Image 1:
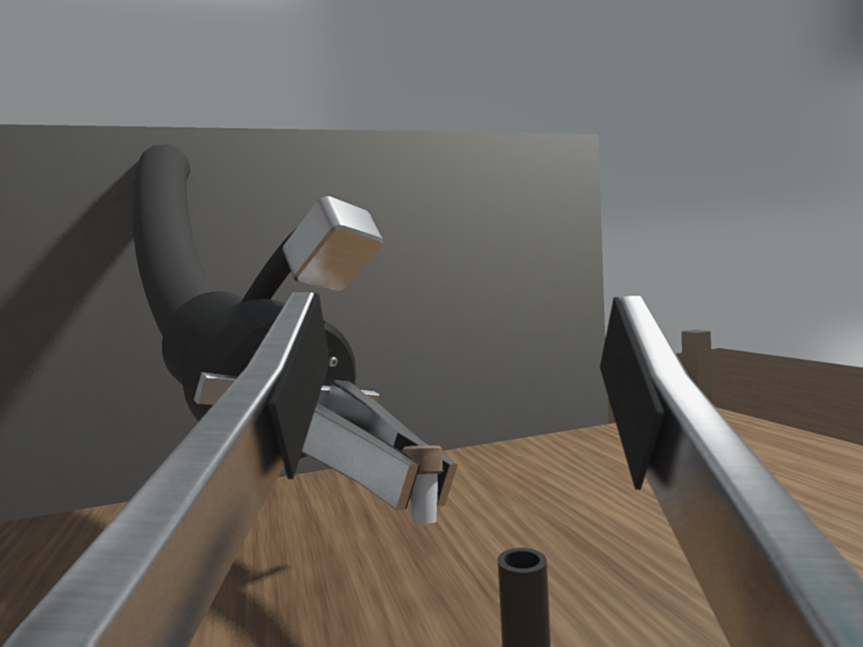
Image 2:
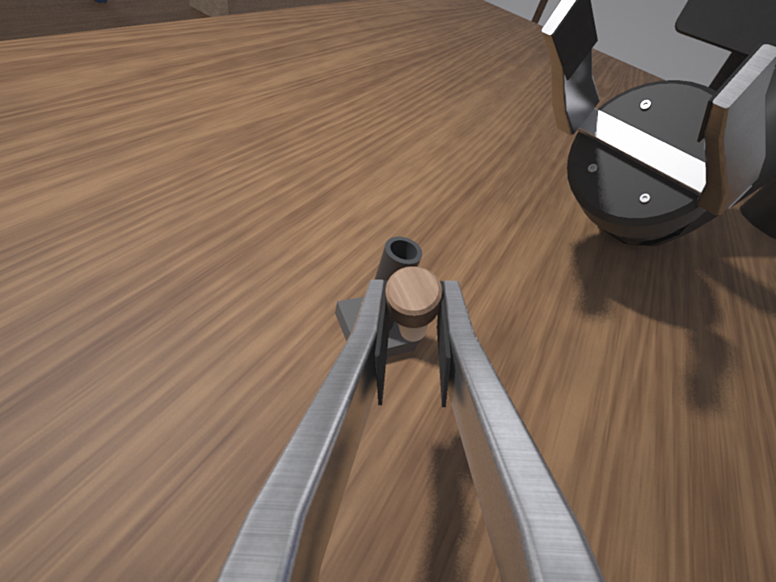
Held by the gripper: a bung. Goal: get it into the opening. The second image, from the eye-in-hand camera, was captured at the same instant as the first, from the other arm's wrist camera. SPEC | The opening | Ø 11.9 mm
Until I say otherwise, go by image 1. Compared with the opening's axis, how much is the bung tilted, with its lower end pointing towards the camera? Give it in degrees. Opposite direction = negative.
20
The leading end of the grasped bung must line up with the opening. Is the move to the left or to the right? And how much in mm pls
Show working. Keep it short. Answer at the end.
Lower end at [424, 522], opening at [522, 559]
Gap along the axis ≈ 2.6 mm
Pushed straight in, it lands at [424, 529]
Its miss has a component of 95.1 px to the left
Scale that way ≈ 2.8 px/mm
Offset = 95.1 / 2.8 = 34.0 mm
=> 34.0 mm right
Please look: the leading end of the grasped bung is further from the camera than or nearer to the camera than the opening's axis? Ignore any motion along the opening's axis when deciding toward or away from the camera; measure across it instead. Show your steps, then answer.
Image 1: lower end at [424, 522], opening at [522, 559]
Image 2: lower end at [413, 329], opening at [403, 249]
Let g be the gap along the axis, d the offset away from image 1's camera, and s the offset to the right in image 1
s ≈ -34.0 mm
In image 1 it looks 12.8 mm out along the axis: 0.88 g + 0.46 d + 0.04 s = 12.8
In image 2 it looks -24.3 mm out along the axis: 0.76 g - 0.52 d + 0.38 s = -24.3
Solving: g = 2.6 mm, d = 25.7 mm
=> Further
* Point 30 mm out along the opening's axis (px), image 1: [517, 472]
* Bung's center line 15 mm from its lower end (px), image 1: [422, 481]
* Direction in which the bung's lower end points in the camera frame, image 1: [0.03, 0.96, -0.26]
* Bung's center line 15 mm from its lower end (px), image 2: [413, 309]
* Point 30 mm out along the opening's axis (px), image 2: [425, 189]
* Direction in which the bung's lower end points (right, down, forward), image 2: [0.04, 0.47, 0.88]
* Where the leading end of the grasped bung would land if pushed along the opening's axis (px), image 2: [410, 333]
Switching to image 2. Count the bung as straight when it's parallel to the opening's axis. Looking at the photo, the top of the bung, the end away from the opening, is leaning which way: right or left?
left
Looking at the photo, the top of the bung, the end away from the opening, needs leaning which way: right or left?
right
